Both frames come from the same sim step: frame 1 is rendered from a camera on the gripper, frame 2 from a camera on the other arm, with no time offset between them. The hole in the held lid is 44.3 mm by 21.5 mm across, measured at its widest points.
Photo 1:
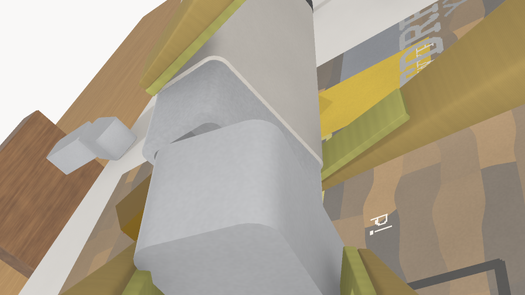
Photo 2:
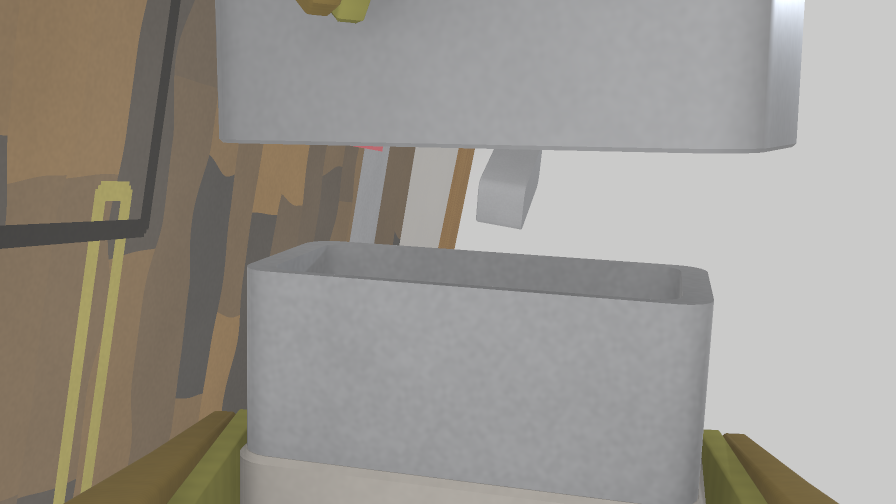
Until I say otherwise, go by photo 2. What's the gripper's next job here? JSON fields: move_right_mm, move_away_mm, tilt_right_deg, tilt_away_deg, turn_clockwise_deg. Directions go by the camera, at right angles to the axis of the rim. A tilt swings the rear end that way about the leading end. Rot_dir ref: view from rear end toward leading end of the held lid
{"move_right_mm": -0.9, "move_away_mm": 9.3, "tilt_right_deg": 2, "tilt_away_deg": -1, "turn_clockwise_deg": -14}

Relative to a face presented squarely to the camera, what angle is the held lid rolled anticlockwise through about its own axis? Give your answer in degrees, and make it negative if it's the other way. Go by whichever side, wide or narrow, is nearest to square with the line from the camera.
-24

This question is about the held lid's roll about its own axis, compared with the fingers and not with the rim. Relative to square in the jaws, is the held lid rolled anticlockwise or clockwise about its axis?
anticlockwise

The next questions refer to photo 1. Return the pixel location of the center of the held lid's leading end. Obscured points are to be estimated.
(261, 211)

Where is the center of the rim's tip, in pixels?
(237, 188)

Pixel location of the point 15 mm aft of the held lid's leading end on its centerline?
(259, 278)

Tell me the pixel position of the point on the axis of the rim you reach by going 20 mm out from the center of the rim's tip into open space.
(231, 264)

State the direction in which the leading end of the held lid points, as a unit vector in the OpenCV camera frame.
[0.02, -0.71, 0.70]

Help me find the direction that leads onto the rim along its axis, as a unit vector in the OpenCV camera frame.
[0.03, -0.69, 0.73]

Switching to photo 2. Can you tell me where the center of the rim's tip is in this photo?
(483, 268)

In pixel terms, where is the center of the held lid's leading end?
(498, 144)

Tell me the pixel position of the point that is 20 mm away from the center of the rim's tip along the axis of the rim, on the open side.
(492, 59)

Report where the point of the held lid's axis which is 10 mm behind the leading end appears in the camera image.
(500, 24)

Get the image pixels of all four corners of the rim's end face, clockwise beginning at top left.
(235, 269), (315, 239), (706, 267), (715, 307)

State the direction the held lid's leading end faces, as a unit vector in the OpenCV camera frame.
[-0.01, 0.99, 0.14]

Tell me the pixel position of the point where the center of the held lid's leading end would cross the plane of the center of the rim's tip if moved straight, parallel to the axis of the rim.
(492, 286)

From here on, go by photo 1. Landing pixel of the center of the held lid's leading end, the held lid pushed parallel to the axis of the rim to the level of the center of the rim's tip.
(263, 165)

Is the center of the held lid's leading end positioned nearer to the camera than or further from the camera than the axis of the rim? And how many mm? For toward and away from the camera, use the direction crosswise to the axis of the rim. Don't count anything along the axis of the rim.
nearer, 8 mm

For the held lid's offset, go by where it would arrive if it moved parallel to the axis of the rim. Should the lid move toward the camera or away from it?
away
